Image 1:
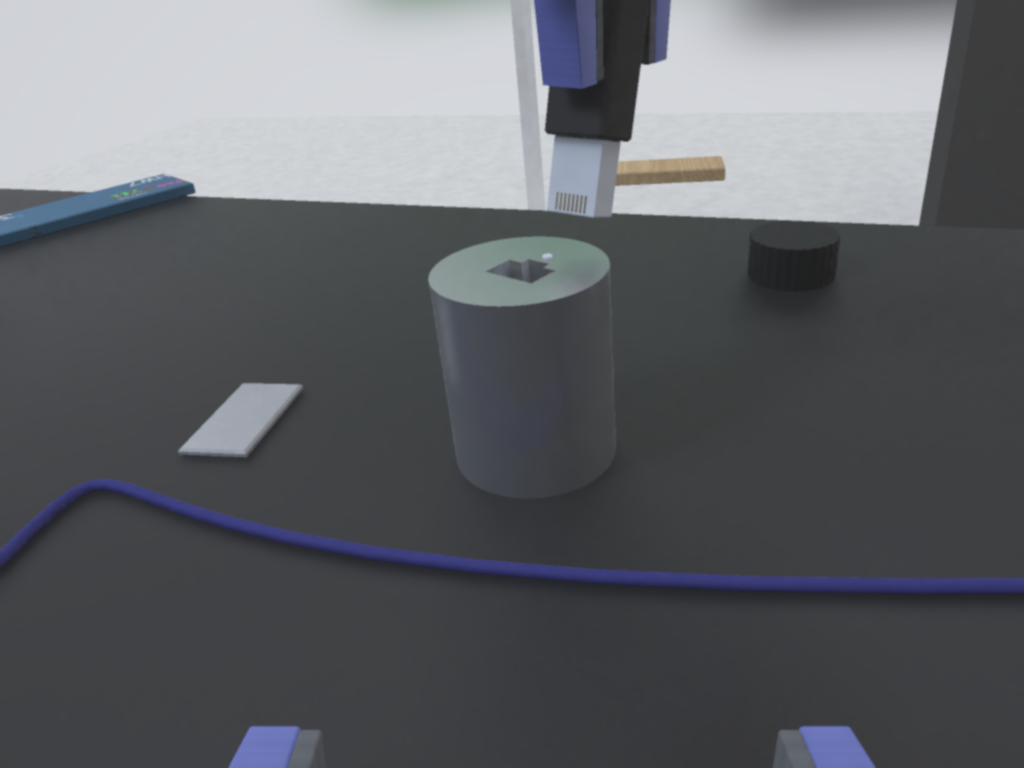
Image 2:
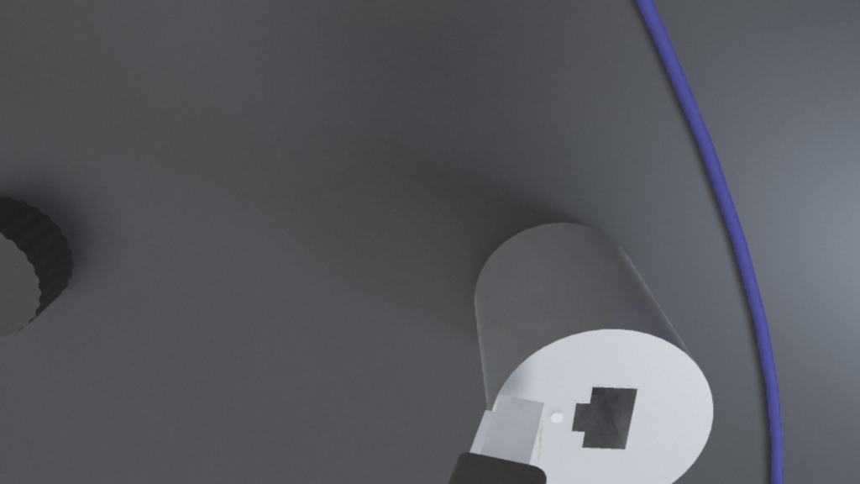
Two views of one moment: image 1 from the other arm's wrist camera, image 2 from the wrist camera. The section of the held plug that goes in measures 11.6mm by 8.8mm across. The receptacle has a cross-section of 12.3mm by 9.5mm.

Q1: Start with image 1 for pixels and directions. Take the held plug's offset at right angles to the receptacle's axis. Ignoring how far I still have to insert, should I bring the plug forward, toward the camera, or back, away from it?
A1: I should bring it forward.

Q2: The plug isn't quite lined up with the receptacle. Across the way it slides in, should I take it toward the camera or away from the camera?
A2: toward

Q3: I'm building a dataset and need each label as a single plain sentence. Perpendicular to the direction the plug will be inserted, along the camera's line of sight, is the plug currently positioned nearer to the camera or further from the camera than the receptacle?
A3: It is positioned further from the camera.

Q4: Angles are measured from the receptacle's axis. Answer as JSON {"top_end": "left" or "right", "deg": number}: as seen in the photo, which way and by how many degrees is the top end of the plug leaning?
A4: {"top_end": "right", "deg": 10}

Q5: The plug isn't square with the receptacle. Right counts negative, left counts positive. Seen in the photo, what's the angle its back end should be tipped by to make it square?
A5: 10°

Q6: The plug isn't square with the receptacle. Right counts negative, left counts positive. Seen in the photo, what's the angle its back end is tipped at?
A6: -10°

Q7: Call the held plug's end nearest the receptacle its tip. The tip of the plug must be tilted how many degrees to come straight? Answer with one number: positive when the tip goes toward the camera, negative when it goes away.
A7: -14°

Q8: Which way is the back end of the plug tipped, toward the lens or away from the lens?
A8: Away from the lens

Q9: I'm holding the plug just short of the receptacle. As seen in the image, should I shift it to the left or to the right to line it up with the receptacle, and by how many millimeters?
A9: To the left, 12.7 mm

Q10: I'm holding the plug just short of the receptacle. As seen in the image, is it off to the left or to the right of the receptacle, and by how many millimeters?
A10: To the right, 12.7 mm
